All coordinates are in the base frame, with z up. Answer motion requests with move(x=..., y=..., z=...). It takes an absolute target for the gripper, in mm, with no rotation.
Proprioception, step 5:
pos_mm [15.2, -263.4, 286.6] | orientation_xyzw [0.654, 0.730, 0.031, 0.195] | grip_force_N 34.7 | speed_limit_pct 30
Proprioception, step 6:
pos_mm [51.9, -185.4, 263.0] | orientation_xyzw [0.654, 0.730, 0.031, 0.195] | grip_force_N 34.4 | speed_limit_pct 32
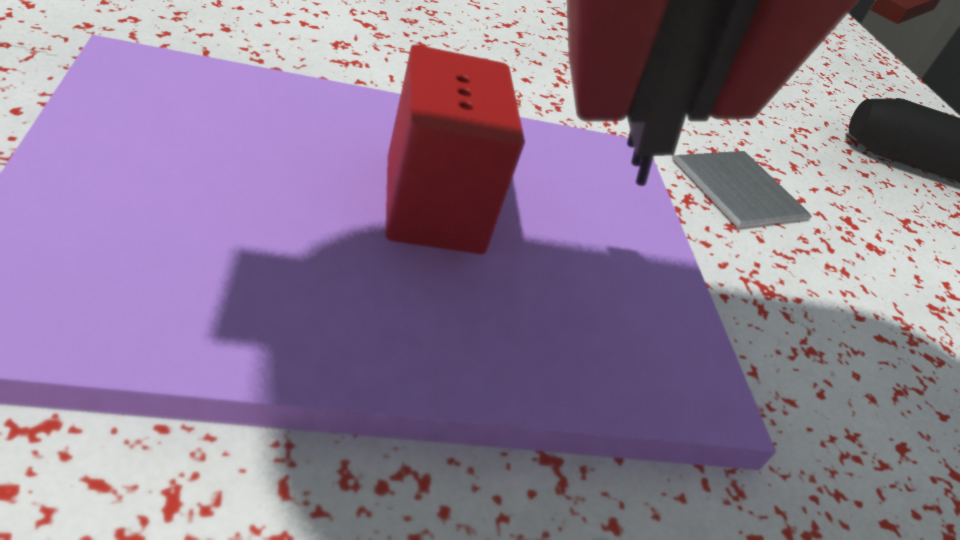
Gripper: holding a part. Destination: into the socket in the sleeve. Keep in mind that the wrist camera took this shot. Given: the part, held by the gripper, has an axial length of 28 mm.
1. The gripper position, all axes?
[51.9, -185.4, 263.0]
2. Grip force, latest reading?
34.4 N
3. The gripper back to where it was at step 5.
move(x=15.2, y=-263.4, z=286.6)
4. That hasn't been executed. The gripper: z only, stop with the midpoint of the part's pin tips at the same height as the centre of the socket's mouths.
move(x=51.9, y=-185.4, z=262.1)
